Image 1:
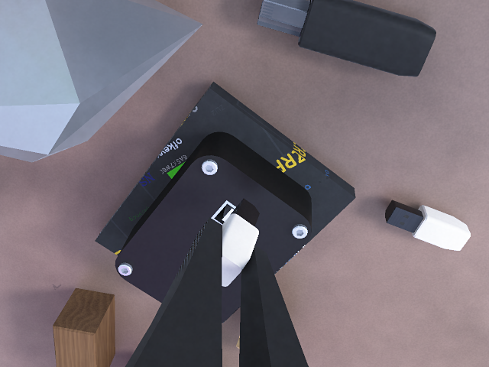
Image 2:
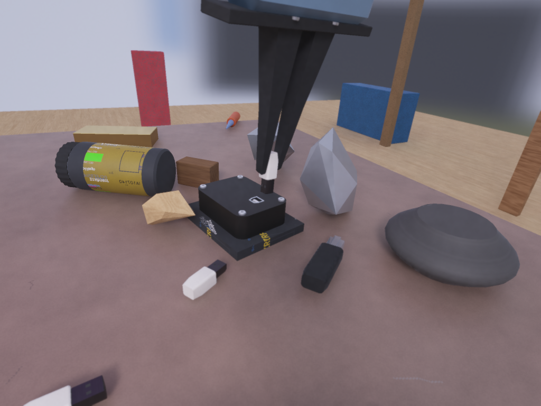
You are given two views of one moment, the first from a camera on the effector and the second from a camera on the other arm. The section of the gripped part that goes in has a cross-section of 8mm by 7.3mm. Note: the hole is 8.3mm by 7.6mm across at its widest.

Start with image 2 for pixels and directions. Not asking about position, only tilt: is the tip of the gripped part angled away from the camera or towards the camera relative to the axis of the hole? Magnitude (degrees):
5° towards

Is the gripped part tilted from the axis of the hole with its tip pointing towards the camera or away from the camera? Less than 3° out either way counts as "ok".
towards

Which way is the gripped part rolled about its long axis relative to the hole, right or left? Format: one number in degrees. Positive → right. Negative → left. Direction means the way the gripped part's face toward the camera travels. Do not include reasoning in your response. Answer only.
3

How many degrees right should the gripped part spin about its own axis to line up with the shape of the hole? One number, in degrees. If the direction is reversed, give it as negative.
-3

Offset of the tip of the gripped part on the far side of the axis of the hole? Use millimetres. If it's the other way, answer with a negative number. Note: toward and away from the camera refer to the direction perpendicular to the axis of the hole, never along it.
-10

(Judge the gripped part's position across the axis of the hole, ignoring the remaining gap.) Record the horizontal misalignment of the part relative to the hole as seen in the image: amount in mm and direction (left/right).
8 mm right
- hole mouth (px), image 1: (229, 216)
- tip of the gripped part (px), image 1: (246, 212)
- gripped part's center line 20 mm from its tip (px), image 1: (231, 246)
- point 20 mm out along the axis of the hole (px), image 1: (220, 249)
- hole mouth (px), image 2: (256, 200)
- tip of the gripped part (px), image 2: (266, 192)
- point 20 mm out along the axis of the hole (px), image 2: (256, 177)
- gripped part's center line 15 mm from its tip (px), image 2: (267, 173)
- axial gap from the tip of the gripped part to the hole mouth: 12 mm
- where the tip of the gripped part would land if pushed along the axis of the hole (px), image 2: (265, 205)
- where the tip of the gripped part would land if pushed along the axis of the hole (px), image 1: (250, 194)

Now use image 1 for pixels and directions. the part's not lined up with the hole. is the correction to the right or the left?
to the left

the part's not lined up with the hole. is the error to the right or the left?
to the right
